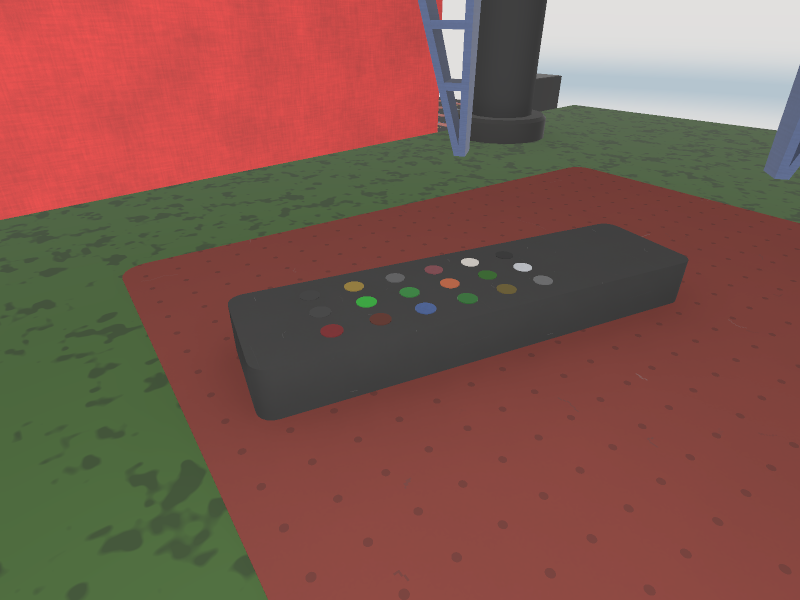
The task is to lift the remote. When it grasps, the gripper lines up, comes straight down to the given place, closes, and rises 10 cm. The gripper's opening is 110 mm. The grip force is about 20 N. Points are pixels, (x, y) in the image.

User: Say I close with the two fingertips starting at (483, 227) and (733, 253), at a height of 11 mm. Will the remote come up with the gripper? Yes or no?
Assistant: No
